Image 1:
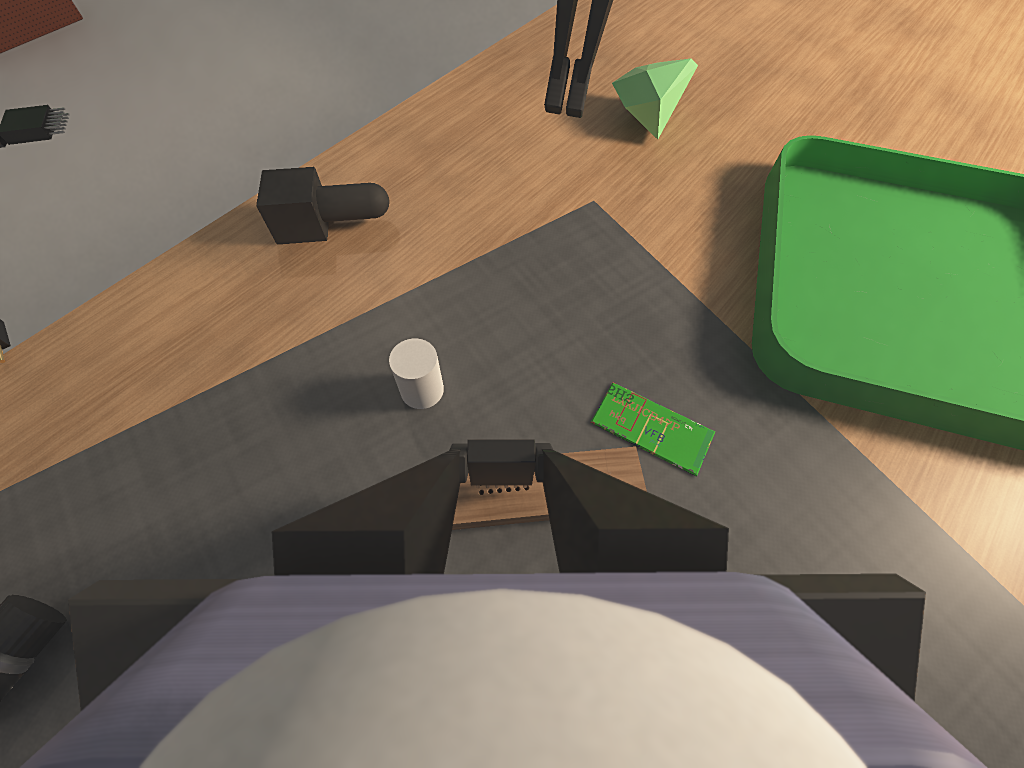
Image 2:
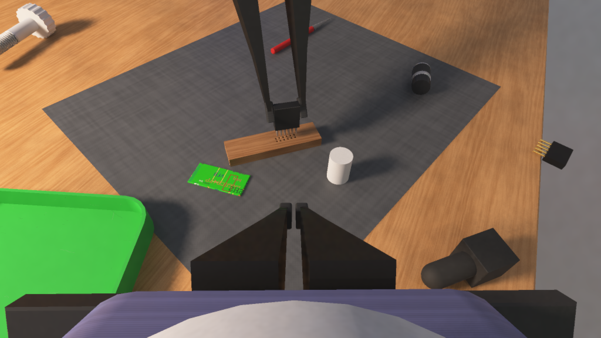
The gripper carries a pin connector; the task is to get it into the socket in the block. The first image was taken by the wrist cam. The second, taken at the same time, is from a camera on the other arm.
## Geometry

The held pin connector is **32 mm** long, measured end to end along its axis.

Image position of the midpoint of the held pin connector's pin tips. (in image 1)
(501, 482)
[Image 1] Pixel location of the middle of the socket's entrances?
(503, 485)
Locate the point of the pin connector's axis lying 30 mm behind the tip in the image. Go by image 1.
(501, 452)
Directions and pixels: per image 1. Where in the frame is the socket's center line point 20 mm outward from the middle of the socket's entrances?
(503, 467)
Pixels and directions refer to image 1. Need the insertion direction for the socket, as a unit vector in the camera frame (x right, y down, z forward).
[-0.01, 0.47, 0.88]
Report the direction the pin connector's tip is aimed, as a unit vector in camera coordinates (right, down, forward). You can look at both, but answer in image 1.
[-0.01, 0.47, 0.88]
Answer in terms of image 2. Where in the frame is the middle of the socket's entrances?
(285, 137)
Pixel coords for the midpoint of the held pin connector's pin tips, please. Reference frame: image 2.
(286, 133)
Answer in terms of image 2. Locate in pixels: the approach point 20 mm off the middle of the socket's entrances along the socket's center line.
(285, 121)
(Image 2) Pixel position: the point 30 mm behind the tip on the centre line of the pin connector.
(286, 107)
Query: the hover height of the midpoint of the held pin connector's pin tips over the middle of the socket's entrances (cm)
0.56 cm
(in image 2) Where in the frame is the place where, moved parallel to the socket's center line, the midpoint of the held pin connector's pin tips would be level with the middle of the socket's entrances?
(286, 137)
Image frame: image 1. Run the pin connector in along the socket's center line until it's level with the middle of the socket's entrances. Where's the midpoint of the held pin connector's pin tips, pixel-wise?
(501, 486)
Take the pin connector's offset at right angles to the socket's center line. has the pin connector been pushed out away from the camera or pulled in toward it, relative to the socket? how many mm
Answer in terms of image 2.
pushed out away from the camera, 0.6 mm
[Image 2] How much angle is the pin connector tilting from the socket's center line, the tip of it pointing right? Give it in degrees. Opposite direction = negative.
0
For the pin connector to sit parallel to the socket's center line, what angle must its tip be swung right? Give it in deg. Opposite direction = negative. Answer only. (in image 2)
0
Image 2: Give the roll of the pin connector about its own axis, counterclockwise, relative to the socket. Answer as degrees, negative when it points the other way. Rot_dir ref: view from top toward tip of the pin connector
-5
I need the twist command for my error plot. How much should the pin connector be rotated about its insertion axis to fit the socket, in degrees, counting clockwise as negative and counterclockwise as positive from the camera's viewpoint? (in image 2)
5°
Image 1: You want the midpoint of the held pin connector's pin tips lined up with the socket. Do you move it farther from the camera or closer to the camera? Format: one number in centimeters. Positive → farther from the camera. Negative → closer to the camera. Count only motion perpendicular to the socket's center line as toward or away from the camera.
0.05
